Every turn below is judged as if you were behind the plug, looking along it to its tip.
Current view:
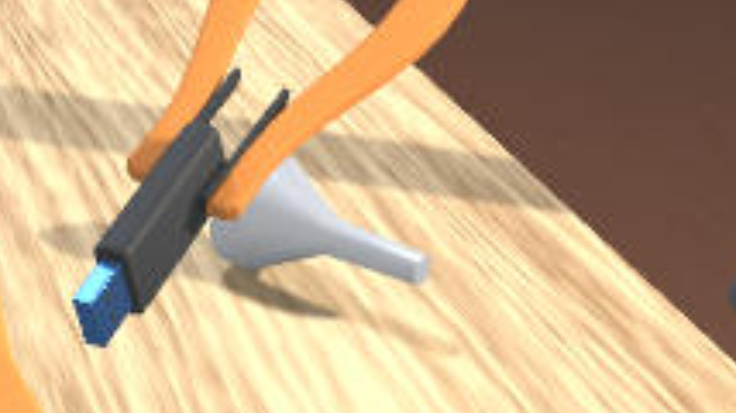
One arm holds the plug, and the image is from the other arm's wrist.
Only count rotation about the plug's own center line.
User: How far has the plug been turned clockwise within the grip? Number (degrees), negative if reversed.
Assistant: 18
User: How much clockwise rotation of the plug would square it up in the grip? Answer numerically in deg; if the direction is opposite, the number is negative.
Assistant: -18
